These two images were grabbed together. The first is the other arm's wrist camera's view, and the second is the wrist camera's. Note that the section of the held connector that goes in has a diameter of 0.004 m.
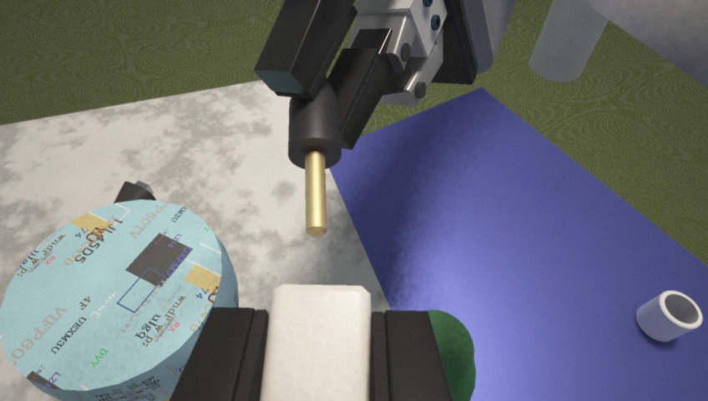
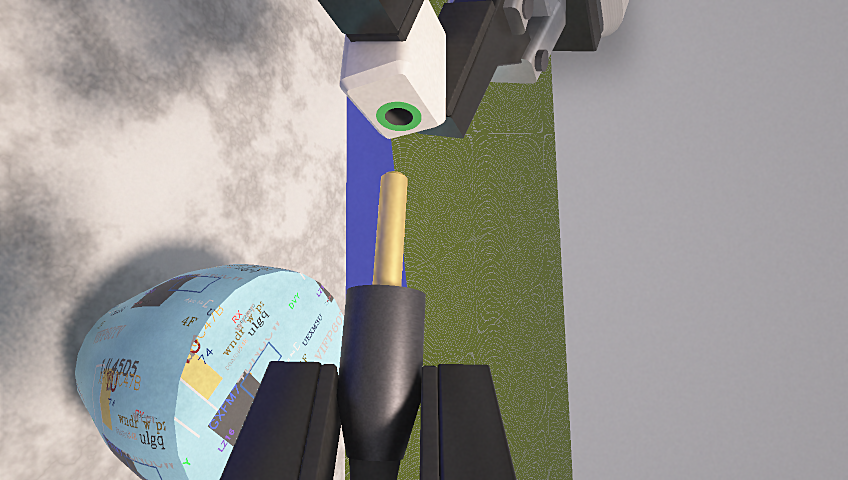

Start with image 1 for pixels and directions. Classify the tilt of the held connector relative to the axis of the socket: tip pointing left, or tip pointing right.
Right

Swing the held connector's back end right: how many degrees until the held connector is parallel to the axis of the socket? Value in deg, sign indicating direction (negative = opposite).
4.3

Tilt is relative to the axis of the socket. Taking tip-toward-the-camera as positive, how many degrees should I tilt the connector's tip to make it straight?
-4.1 degrees

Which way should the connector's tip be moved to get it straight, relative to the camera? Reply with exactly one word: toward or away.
away
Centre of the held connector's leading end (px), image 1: (316, 234)
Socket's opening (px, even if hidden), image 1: (312, 292)
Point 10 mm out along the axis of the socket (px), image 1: (315, 237)
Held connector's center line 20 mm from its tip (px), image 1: (314, 147)
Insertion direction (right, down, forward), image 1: [-0.02, 0.89, -0.46]
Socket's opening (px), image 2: (398, 116)
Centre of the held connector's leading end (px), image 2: (394, 175)
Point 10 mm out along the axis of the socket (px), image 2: (396, 170)
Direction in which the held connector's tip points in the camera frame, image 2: [0.04, -0.95, 0.31]
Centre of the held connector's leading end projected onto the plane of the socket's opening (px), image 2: (397, 116)
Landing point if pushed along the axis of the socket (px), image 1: (312, 293)
